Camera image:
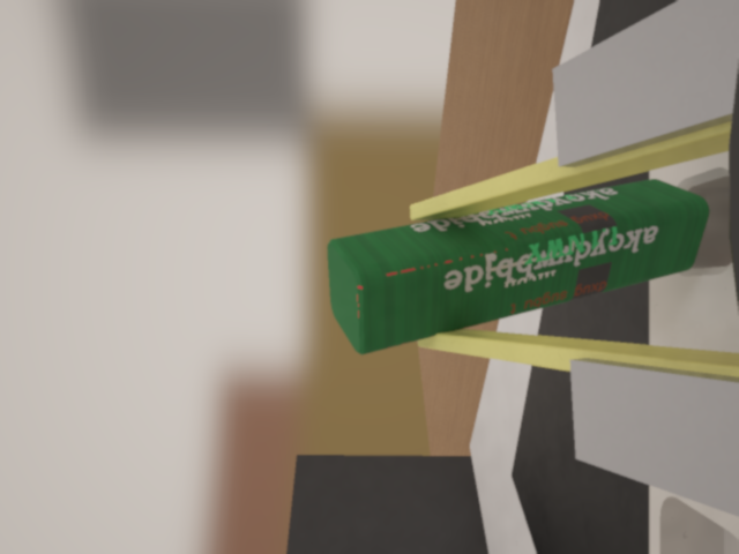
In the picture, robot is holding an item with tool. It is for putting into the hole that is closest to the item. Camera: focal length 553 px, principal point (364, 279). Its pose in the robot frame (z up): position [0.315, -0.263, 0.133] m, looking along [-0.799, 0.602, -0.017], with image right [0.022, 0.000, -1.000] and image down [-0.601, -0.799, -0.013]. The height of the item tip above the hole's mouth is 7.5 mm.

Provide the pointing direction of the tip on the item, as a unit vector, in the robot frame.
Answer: [-0.10, 0.34, -0.93]
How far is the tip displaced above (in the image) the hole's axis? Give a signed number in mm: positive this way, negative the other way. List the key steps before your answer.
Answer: Tip at (669, 224), hole at (700, 224)
Gap along the axis ≈ 7.5 mm
Pushed straight in, it lands at (699, 224)
Its miss has a component of 0.0 px down in the image
Scale that way ≈ 4.03 px/mm
Offset = 0.0 / 4.03 = 0.0 mm
So: 0.0
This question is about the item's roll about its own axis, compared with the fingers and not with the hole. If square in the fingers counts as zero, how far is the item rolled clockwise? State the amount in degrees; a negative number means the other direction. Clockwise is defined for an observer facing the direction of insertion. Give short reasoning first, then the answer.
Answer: Across its tip, its midline runs from (660, 256) to (679, 189)
Square in the fingers, that would run from (676, 259) to (663, 188)
So it's rolled about 29° clockwise
So: +29
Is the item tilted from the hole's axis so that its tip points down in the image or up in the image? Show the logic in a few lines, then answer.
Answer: Tip at (669, 224)
50 mm back along its center line: (498, 262)
If it were straight, that would be at (470, 221)
The difference has a component of 38.4 px down in the image
At about 4.26 px/mm, that's 38.4 / 4.26 = 9.0 mm
Its back end leans asin(9.0 / 50) = 10° that way, so its tip points up in the image
So: Up
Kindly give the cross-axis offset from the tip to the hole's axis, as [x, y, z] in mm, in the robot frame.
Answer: [0.2, -0.2, 0.0]
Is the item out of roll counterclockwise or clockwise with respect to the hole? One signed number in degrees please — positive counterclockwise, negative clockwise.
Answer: -31
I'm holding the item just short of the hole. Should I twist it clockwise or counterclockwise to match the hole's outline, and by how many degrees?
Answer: Counterclockwise, 31 degrees.
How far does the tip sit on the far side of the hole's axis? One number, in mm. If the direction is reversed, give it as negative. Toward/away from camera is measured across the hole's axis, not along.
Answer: +0.3
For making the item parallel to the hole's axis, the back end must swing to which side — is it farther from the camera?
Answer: Yes
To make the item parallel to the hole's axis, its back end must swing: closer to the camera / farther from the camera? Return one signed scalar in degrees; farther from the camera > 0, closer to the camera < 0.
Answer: +18
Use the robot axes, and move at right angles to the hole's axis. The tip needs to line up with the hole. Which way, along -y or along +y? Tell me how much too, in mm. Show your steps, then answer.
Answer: Move down in the image ≈ 0.0 mm, along [-0.68, -0.73, 0.00]
Move farther from the camera ≈ -0.3 mm, along [-0.73, 0.68, 0.00]
y: 0.0 × -0.73 + -0.3 × 0.68 = -0.2 mm
So: 0.2 mm -y
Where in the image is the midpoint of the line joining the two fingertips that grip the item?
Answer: (432, 275)
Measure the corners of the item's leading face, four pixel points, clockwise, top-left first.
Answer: (649, 177), (712, 202), (690, 272), (634, 242)
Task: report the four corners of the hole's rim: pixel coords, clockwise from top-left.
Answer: (675, 189), (729, 171), (729, 265), (675, 269)
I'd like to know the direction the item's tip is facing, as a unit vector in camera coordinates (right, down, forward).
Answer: [0.93, -0.20, 0.31]
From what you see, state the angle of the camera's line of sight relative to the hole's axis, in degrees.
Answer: 58
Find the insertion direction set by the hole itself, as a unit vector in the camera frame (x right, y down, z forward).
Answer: [1.00, 0.01, 0.02]
